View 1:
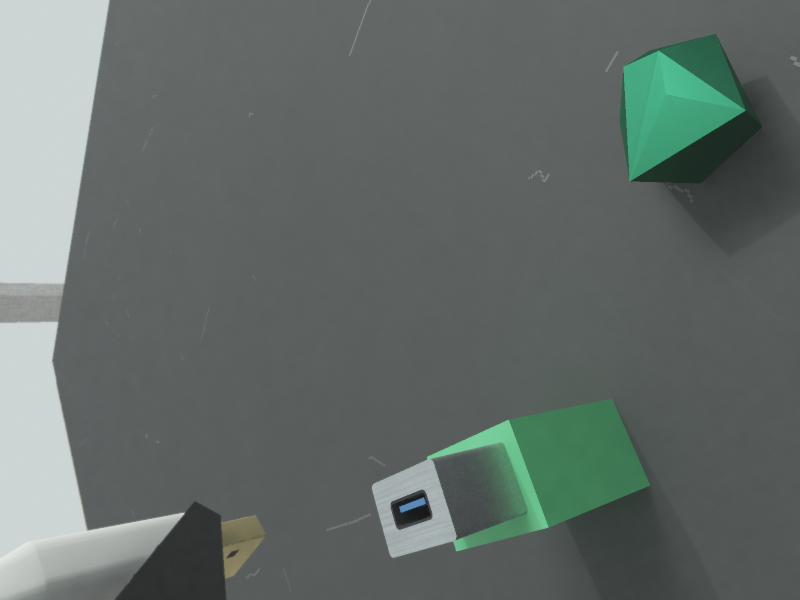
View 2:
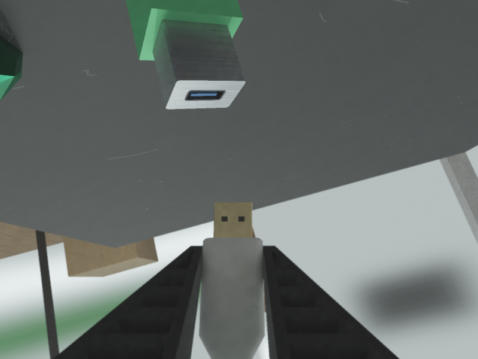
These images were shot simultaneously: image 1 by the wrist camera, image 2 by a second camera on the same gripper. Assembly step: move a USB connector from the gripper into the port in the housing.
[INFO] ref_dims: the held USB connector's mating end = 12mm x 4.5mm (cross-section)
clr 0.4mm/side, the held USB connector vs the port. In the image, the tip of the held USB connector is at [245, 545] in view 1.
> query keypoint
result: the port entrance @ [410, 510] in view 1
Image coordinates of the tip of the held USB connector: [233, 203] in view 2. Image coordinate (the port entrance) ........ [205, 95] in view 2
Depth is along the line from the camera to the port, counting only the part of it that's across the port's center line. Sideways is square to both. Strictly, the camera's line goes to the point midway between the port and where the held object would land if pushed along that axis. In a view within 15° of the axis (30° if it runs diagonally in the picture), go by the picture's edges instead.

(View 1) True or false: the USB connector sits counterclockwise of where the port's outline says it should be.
True.
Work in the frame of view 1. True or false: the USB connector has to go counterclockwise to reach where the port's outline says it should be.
False.
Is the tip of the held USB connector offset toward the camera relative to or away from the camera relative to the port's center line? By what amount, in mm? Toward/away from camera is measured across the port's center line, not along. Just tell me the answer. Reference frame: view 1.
away, 0.7 mm
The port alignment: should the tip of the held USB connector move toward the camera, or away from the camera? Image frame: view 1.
toward
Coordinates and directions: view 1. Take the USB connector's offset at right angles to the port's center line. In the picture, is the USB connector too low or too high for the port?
It's too high in the picture.
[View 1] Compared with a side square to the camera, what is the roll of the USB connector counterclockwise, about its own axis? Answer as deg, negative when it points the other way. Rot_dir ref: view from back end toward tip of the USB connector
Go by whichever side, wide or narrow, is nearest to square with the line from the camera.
27
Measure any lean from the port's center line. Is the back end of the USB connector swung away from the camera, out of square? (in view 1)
No
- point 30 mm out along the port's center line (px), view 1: [292, 546]
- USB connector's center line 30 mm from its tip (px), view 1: [80, 589]
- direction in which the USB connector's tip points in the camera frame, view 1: [0.56, 0.14, 0.81]
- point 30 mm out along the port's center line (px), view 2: [227, 175]
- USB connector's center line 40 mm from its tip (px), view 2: [231, 339]
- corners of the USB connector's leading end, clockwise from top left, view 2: [214, 201], [252, 201], [251, 206], [215, 206]
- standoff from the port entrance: 39.0 mm
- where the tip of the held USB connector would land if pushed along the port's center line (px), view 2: [204, 99]
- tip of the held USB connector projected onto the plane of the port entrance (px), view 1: [405, 499]
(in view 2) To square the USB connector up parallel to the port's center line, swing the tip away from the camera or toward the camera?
toward
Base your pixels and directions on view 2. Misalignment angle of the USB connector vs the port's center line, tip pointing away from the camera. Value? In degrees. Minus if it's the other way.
8
